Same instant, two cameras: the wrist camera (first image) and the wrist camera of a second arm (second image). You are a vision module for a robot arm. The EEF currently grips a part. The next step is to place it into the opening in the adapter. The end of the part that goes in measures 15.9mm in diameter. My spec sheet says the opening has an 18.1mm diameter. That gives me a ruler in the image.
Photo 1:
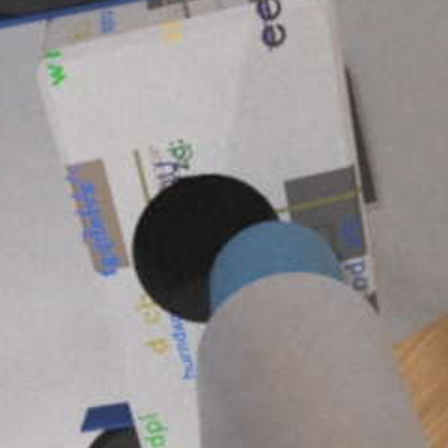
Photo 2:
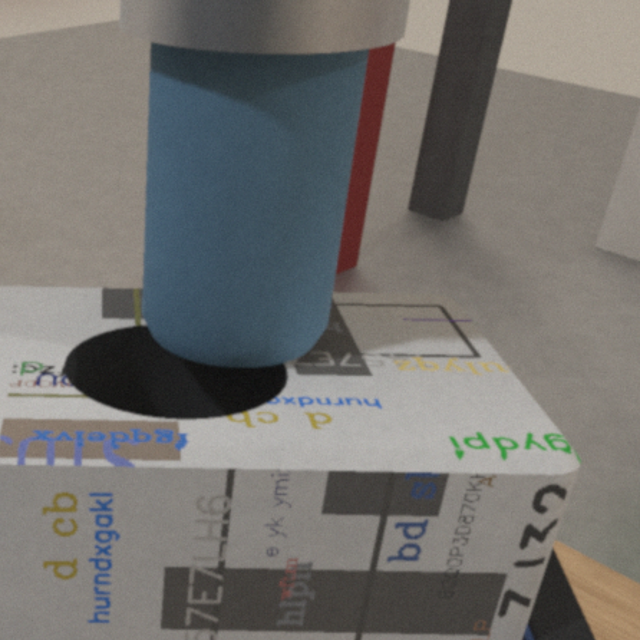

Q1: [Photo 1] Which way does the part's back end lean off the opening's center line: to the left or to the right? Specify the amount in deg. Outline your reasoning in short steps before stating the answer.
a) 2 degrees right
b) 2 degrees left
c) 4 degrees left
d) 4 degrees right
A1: Leading end at (275, 282)
30 mm back along its center line: (299, 393)
If it were straight, that would be at (307, 394)
The difference has a component of 8.2 px to the left
At about 10.01 px/mm, that's 8.2 / 10.01 = 0.8 mm
Its back end leans asin(0.8 / 30) = 2° that way, so its leading end points to the right
Answer: b

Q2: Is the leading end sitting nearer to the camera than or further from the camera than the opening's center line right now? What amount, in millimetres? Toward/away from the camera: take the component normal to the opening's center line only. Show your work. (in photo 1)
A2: Photo 1: leading end at (275, 282), opening at (209, 251)
Photo 2: leading end at (232, 330), opening at (175, 367)
Let g be the gap along the axis, d the offset away from photo 1's camera, and s the offset to the right in photo 1
s ≈ 6.8 mm
In photo 1 it looks 4.9 mm out along the axis: 0.35 g + 0.94 d - 0.06 s = 4.9
In photo 2 it looks 3.4 mm out along the axis: 0.91 g + 0.05 d + 0.42 s = 3.4
Solving: g = 0.3 mm, d = 5.5 mm
Answer: 5.5 mm further

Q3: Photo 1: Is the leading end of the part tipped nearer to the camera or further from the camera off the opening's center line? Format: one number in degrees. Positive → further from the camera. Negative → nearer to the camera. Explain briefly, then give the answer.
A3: If it were straight, the part would be seen about 22° from end-on
It's seen about 22° from end-on
Its back end leans 22 - 22 = 0°
Answer: 0
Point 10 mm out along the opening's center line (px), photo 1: (215, 283)
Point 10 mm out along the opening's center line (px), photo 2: (183, 245)
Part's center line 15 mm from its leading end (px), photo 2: (248, 152)
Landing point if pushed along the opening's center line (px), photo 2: (232, 334)
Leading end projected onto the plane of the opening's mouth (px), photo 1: (274, 281)

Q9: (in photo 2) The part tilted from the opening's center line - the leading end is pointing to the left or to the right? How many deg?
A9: 0 degrees

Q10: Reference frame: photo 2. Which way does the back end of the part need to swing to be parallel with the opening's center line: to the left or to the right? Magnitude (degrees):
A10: 0 degrees
